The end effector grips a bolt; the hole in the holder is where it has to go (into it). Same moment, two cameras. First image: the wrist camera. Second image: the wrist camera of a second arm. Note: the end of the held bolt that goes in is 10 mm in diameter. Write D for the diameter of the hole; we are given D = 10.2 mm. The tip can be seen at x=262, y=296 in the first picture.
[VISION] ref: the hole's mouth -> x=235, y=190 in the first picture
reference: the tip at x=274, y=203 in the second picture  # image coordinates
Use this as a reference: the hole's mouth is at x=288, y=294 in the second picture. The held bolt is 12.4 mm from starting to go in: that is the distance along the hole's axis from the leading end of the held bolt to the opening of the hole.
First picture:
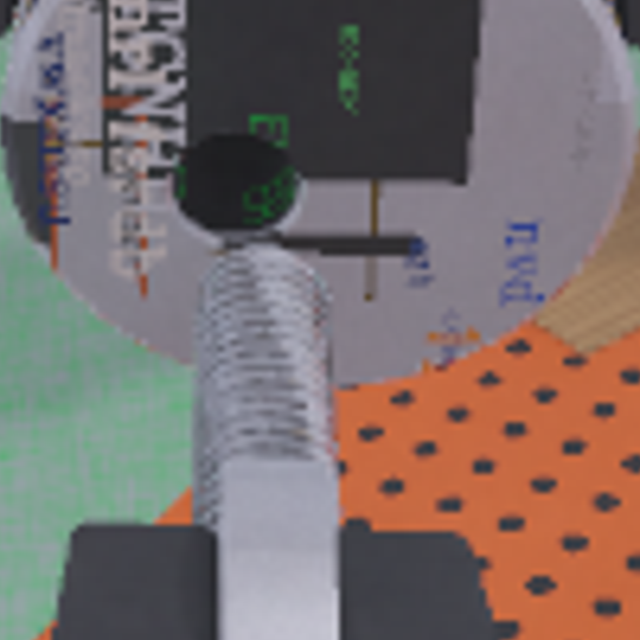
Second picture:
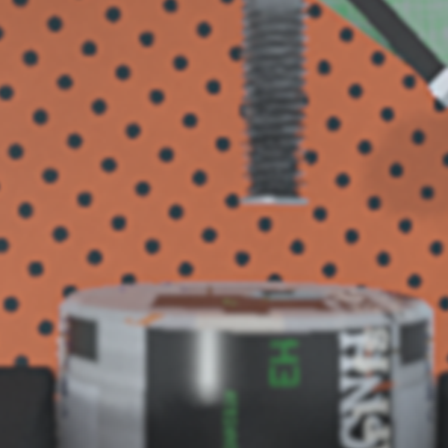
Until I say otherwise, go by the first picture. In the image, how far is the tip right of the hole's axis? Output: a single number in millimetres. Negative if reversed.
+2.0
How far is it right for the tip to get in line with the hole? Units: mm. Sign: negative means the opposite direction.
-2.0
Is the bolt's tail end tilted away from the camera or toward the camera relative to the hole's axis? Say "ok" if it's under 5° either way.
ok
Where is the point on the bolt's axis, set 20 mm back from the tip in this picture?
x=265, y=485
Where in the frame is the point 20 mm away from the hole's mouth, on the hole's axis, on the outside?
x=234, y=353
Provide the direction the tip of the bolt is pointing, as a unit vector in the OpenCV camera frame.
[0.05, -0.47, 0.88]
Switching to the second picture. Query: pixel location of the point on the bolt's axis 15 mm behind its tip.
x=274, y=97
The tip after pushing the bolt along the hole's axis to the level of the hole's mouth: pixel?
x=273, y=293
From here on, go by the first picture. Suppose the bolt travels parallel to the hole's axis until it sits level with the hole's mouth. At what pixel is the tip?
x=260, y=199
